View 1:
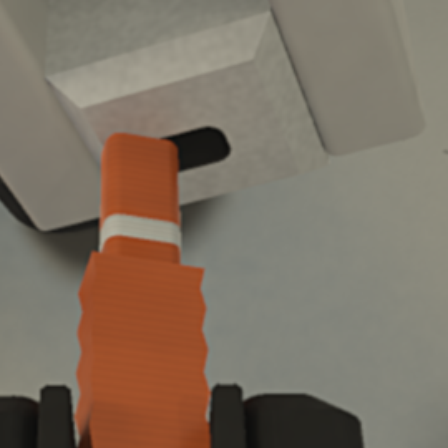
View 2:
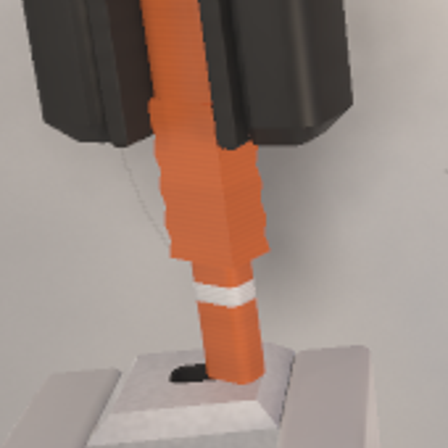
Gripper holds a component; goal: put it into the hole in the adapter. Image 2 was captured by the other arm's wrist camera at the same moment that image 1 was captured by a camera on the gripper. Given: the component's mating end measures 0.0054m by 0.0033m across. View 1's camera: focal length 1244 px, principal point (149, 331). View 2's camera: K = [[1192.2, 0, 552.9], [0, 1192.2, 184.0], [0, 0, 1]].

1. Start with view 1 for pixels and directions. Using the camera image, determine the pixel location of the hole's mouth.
(188, 150)

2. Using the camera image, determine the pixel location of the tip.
(139, 150)

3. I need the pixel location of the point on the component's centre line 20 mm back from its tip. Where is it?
(141, 381)

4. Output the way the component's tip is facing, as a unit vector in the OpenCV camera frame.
[-0.01, -0.82, 0.57]

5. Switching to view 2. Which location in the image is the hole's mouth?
(203, 372)

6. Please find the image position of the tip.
(236, 374)

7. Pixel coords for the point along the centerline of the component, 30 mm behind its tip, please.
(193, 57)

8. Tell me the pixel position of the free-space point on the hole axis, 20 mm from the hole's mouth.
(173, 169)

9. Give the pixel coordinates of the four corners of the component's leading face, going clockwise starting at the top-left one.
(202, 376), (227, 362), (270, 372), (246, 386)

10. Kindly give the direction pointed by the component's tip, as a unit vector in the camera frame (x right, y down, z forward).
[0.05, 0.95, 0.29]

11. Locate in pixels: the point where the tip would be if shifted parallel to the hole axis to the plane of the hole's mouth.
(236, 375)

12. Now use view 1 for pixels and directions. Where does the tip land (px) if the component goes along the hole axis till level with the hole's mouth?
(139, 149)

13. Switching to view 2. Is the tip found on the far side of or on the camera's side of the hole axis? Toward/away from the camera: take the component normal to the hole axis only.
camera's side

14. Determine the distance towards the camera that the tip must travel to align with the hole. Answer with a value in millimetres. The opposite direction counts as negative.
-2

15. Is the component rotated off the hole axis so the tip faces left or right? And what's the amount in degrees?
0°

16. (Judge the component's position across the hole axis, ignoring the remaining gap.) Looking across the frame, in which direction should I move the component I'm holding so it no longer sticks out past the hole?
To the left.

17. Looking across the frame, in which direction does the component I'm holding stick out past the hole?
To the right.

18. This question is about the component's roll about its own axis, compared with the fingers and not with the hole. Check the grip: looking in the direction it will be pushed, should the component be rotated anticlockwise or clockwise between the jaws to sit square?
It should be rotated anticlockwise between the jaws.

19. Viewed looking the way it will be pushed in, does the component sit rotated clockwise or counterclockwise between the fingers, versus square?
clockwise

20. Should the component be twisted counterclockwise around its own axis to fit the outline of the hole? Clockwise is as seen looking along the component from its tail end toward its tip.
yes
